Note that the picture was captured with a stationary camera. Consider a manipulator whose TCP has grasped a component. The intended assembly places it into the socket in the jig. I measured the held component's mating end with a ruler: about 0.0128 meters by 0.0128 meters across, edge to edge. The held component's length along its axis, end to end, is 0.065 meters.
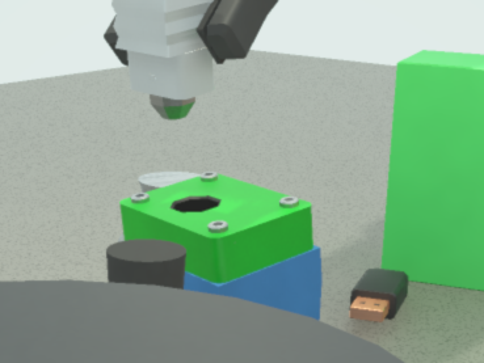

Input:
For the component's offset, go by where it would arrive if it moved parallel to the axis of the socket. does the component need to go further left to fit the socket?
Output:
no
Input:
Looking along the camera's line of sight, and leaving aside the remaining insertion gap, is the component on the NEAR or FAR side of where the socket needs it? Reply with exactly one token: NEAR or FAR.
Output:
NEAR
